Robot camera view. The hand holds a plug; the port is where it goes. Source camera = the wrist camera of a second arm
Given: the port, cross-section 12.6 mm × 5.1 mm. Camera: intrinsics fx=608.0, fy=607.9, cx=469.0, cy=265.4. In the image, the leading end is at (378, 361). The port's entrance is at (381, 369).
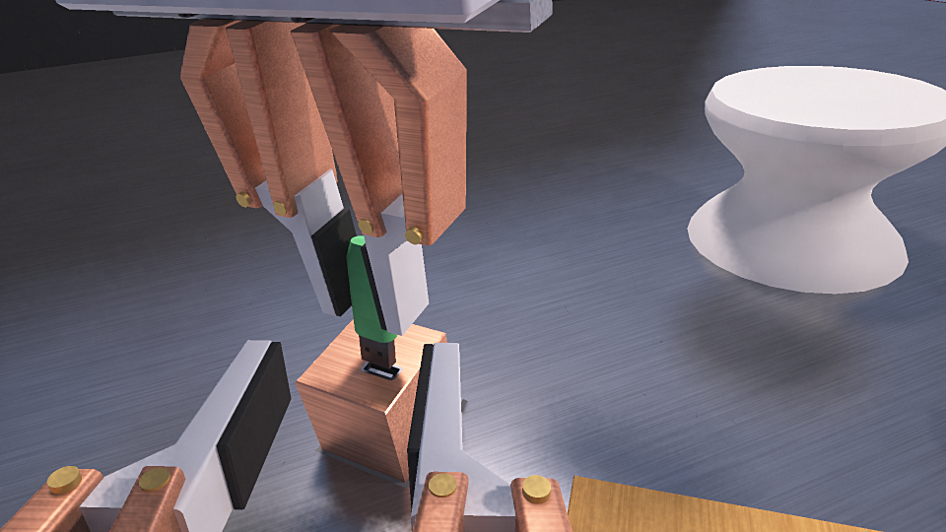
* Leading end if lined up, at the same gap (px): (380, 364)
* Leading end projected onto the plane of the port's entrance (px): (380, 366)

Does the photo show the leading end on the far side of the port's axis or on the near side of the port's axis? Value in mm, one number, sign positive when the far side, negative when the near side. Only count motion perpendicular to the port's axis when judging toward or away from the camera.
+1.7
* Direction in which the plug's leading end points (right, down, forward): [0.00, 0.87, 0.50]

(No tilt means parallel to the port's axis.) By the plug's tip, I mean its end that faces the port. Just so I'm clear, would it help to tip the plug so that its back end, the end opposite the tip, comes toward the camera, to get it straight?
Yes

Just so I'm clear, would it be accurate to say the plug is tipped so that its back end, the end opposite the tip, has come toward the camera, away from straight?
No
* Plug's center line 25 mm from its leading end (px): (373, 301)

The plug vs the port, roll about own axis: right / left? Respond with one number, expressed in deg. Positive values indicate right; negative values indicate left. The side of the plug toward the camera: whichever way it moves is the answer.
-1

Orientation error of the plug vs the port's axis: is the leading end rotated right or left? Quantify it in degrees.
Left, 8 degrees

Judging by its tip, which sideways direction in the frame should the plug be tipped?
Right
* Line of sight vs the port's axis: 46 degrees
